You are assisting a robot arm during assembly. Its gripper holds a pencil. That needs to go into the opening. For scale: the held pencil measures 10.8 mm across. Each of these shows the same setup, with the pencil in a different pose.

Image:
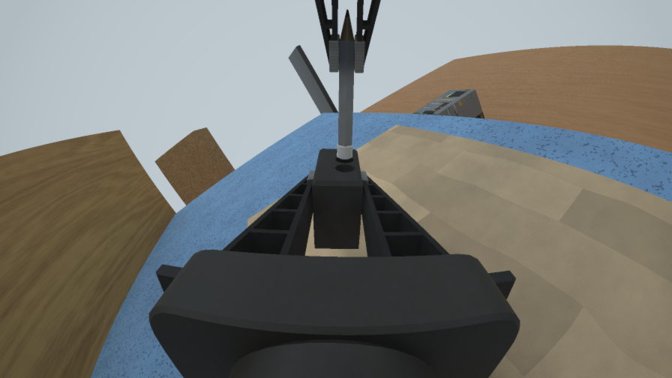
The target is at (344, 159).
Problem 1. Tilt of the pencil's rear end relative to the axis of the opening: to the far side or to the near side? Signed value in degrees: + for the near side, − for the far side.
0
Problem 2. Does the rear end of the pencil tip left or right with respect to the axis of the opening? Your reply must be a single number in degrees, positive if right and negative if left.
0
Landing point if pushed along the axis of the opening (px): (344, 159)

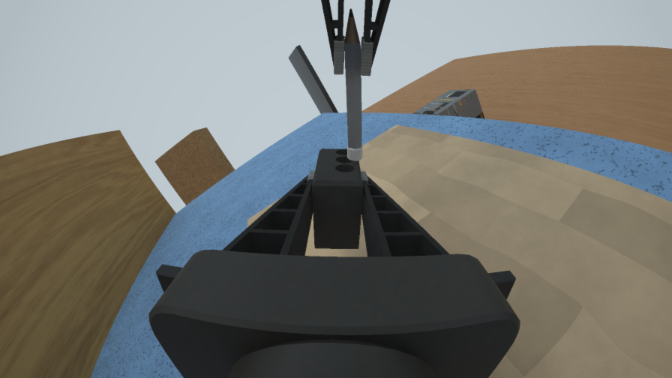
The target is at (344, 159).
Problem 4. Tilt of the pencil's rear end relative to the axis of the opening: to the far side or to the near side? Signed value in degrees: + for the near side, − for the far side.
8
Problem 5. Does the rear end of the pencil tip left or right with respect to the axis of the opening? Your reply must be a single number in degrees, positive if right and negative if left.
-3
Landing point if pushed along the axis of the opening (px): (355, 159)

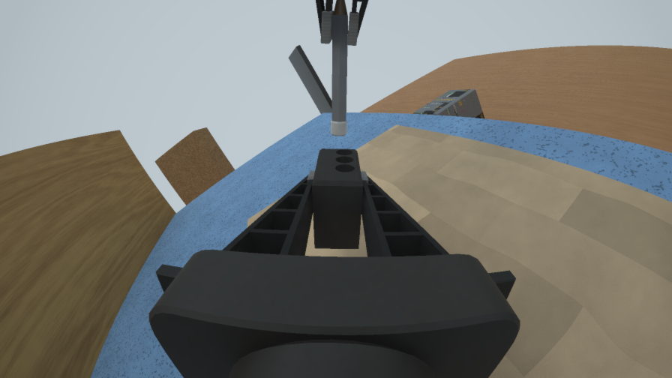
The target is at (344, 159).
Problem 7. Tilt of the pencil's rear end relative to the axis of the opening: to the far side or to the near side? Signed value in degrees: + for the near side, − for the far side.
0
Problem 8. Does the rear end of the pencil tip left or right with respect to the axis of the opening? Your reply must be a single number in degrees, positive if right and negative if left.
0
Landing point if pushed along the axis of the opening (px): (338, 159)

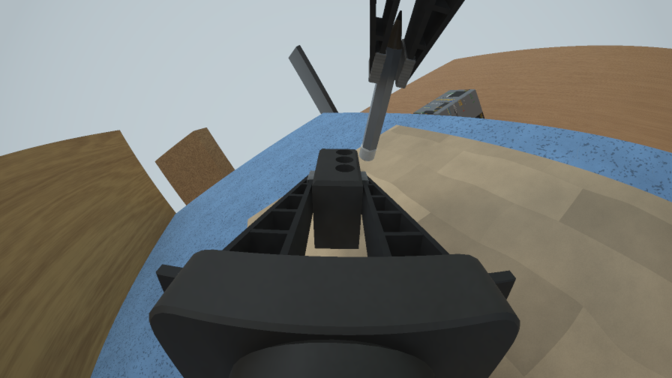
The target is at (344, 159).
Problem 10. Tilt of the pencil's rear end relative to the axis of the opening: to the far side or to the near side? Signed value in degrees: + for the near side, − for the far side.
18
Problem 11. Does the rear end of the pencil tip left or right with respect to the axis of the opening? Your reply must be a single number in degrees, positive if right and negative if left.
8
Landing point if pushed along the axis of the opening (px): (366, 160)
